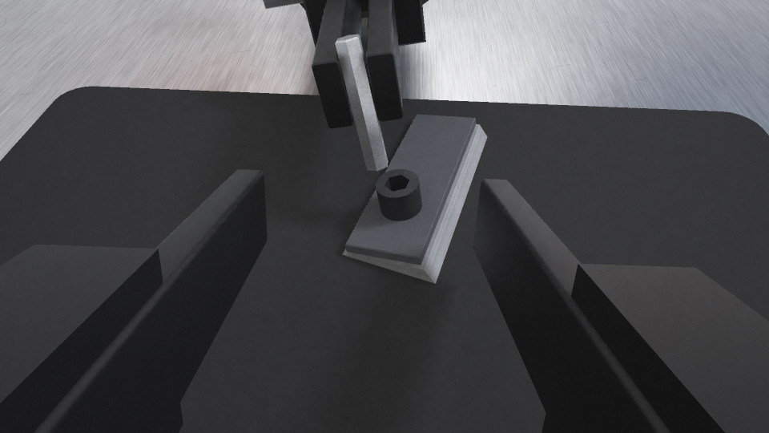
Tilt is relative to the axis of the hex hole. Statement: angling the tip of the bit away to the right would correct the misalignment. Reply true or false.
false

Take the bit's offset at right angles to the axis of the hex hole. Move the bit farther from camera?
No

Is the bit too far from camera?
Yes

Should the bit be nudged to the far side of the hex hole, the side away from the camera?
No

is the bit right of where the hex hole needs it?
no

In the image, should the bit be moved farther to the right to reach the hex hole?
Yes

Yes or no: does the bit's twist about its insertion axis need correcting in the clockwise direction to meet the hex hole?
Yes

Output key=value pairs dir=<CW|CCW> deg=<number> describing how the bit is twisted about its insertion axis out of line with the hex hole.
dir=CCW deg=20.6

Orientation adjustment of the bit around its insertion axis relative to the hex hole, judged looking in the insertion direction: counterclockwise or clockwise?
clockwise

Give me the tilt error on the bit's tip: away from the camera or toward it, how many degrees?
Toward the camera, 12.3°
